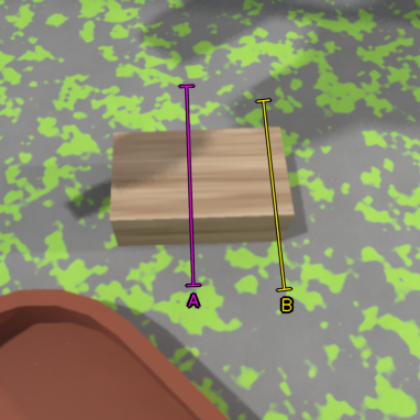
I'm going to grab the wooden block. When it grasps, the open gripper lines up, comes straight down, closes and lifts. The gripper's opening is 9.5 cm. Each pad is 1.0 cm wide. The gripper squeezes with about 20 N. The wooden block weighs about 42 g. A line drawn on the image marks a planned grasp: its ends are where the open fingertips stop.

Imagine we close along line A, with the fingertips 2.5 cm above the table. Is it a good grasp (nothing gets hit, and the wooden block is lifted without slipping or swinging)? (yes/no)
no
